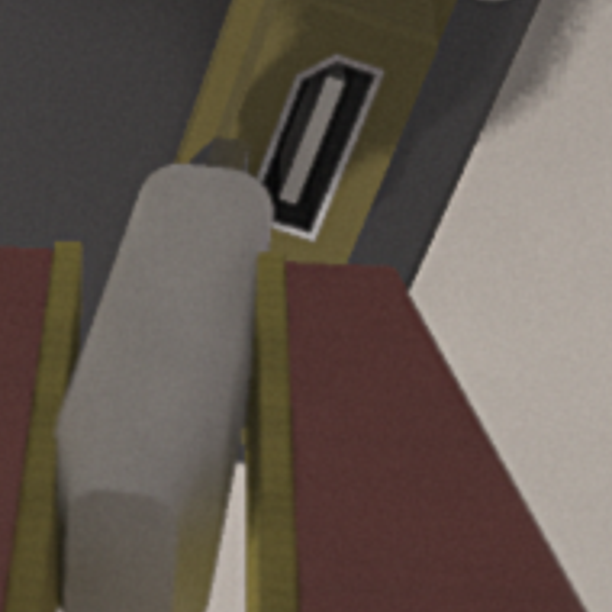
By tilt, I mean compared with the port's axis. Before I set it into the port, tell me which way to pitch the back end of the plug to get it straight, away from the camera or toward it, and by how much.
Away from the camera by 4°
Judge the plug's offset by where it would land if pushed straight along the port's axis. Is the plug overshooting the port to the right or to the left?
left
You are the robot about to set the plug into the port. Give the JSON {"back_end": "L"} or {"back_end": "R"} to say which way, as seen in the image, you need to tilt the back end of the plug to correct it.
{"back_end": "R"}
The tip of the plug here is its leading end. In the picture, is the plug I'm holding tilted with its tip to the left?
No
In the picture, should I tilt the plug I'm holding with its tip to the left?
Yes
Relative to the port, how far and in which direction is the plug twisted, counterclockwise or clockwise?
It's twisted 15° counterclockwise.
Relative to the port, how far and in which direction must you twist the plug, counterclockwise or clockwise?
Twist it 15° clockwise.
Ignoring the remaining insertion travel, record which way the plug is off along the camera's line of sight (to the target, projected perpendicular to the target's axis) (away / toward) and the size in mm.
Away, 4.5 mm
